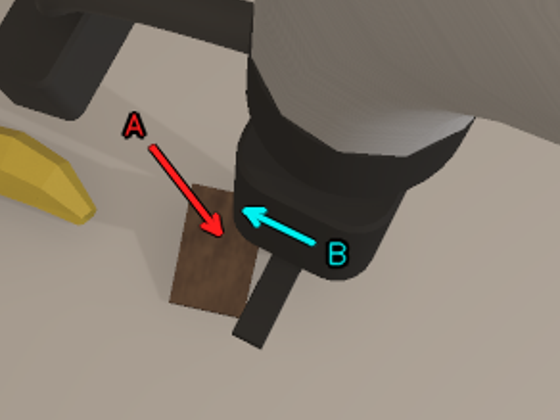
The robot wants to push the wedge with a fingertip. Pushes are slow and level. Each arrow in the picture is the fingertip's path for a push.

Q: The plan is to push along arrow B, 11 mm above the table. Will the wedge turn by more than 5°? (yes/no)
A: yes
